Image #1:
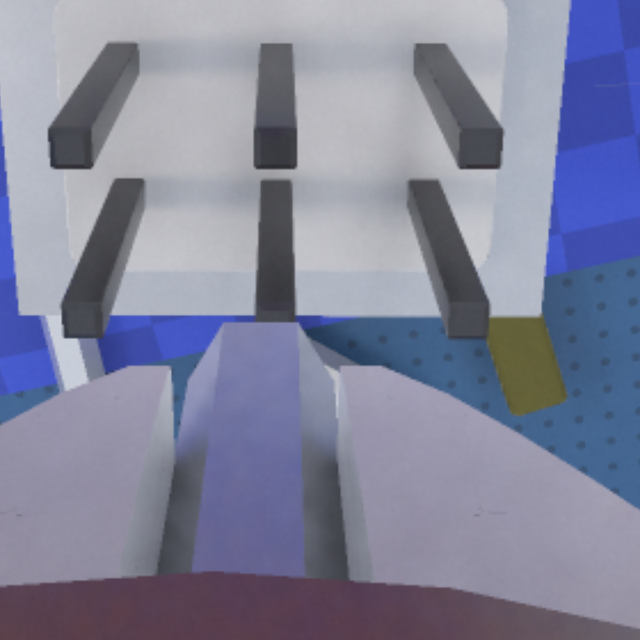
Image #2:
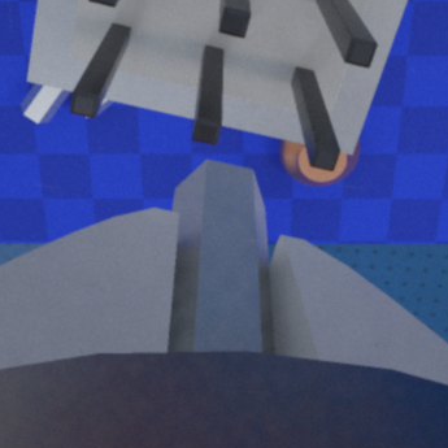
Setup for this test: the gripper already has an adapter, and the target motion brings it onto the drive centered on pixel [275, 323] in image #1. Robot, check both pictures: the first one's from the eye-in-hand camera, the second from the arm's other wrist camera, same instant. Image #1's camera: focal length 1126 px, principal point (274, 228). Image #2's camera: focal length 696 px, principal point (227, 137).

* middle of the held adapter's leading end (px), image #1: (261, 379)
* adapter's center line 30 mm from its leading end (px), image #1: (253, 541)
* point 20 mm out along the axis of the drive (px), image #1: (275, 387)
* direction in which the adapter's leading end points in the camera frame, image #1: [0.01, -0.32, 0.95]
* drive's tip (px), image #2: (234, 23)
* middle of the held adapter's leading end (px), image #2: (220, 197)
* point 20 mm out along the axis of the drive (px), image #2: (235, 50)
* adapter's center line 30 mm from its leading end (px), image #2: (216, 316)
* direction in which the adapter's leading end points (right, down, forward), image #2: [0.01, -0.45, 0.89]
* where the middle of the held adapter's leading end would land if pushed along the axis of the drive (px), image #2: (222, 94)
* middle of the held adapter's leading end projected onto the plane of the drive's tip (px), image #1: (266, 219)

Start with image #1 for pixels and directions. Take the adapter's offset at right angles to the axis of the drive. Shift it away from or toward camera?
Away

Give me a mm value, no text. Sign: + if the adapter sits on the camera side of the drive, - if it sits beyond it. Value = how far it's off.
17.1

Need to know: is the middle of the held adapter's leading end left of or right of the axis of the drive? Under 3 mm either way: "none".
none

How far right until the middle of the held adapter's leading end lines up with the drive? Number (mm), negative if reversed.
1.7

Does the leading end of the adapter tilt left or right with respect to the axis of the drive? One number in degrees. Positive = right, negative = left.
0

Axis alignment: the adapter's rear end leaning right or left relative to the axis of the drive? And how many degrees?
0°

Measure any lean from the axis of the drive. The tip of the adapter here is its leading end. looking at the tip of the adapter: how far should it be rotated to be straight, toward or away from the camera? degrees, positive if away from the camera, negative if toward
-2°

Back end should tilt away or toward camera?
away
